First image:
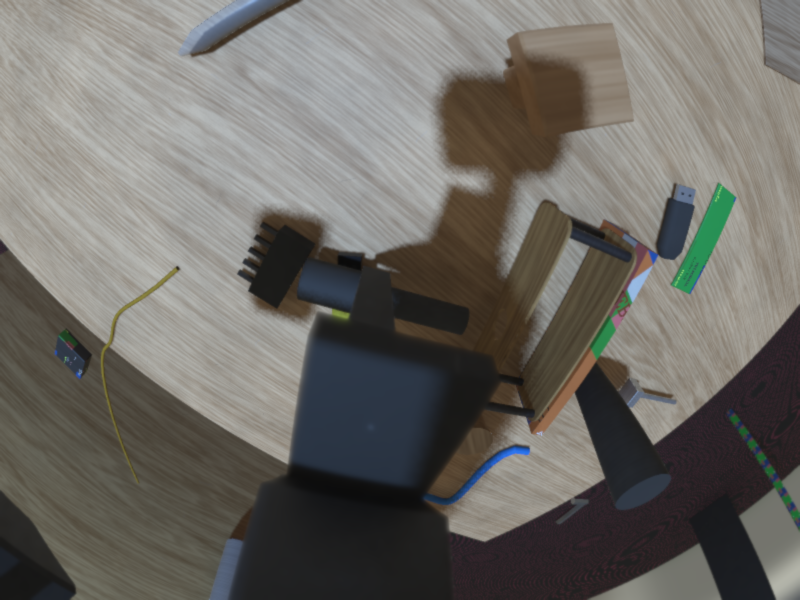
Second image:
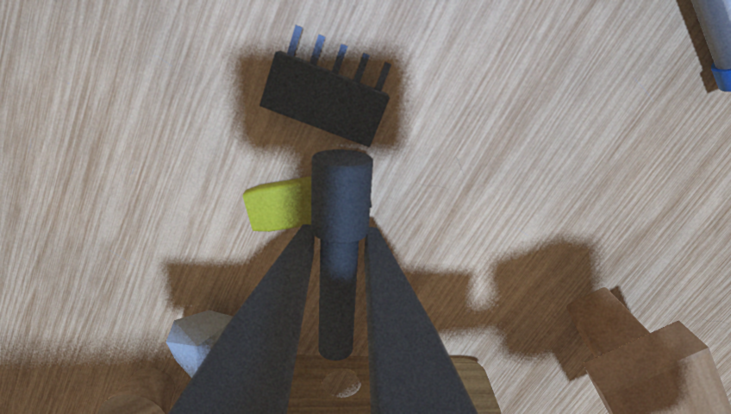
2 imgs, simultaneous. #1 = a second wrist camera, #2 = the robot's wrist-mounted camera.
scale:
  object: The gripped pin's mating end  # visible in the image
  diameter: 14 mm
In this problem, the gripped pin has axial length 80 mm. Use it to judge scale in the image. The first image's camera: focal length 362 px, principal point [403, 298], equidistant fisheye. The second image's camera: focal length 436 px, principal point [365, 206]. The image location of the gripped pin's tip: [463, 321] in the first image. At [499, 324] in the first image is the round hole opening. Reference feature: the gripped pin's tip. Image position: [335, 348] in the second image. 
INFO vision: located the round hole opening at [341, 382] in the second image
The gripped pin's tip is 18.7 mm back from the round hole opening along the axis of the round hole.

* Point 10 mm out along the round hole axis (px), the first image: [481, 319]
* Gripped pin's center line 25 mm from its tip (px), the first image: [415, 308]
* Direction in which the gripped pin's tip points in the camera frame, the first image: [0.96, 0.26, 0.14]
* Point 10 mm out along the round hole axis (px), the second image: [342, 363]
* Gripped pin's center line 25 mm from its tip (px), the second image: [337, 296]
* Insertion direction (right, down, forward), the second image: [-0.05, 0.92, 0.38]
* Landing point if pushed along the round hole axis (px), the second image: [334, 383]
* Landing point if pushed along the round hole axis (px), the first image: [497, 330]
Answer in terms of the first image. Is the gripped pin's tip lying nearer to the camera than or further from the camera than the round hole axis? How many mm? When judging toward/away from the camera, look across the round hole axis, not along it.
0.4 mm further
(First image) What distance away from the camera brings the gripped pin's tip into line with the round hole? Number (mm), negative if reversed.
-0.4
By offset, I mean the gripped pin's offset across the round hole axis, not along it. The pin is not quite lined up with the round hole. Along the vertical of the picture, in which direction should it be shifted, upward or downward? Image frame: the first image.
Upward
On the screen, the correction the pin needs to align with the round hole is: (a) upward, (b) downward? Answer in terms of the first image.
(a) upward
